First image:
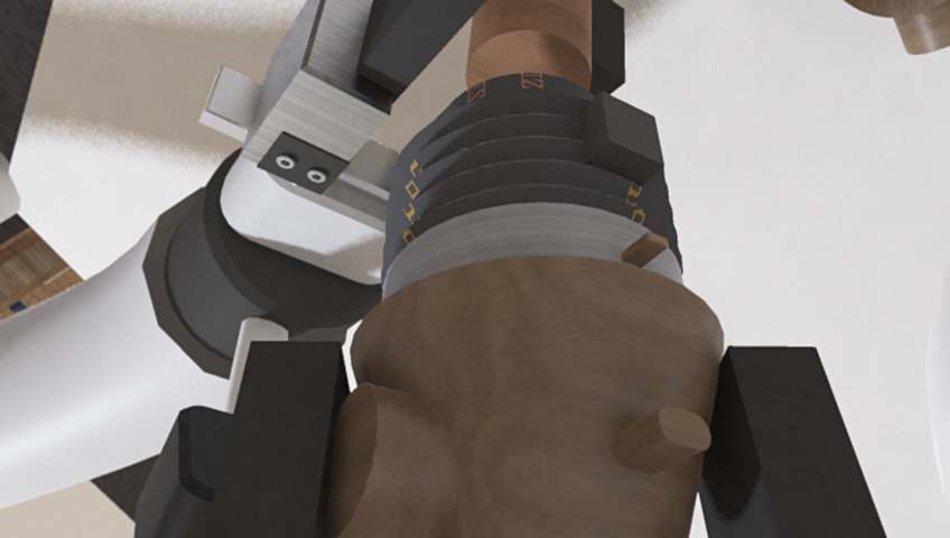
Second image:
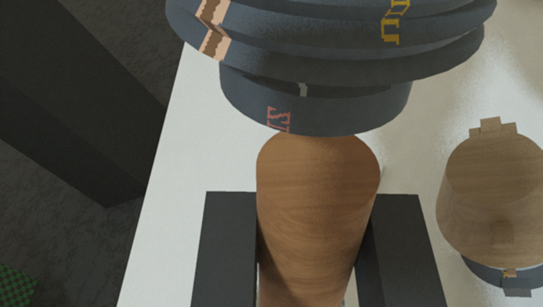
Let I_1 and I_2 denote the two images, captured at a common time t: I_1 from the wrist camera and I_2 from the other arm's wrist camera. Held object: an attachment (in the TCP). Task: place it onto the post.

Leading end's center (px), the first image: (523, 142)
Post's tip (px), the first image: (527, 80)
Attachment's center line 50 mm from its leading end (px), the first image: (537, 415)
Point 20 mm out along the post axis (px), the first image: (522, 163)
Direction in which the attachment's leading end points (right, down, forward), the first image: [0.00, -0.81, 0.59]
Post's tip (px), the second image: (317, 166)
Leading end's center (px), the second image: (313, 79)
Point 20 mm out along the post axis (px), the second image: (329, 81)
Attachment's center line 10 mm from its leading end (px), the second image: (320, 20)
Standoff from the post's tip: 18 mm
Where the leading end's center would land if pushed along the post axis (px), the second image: (305, 155)
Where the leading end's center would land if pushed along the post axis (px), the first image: (527, 66)
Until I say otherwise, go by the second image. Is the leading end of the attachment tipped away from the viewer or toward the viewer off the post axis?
Toward
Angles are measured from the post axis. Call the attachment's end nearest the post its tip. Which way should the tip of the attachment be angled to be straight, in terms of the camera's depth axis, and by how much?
Away from the camera, 6°
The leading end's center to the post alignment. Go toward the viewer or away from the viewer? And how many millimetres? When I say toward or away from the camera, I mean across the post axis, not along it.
Toward, 2 mm
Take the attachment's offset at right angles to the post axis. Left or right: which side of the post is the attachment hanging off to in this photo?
left
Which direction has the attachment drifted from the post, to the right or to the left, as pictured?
It has drifted to the left.
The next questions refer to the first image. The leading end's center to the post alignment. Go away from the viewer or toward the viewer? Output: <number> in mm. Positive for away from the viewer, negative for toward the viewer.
3
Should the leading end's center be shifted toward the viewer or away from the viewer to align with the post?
Away
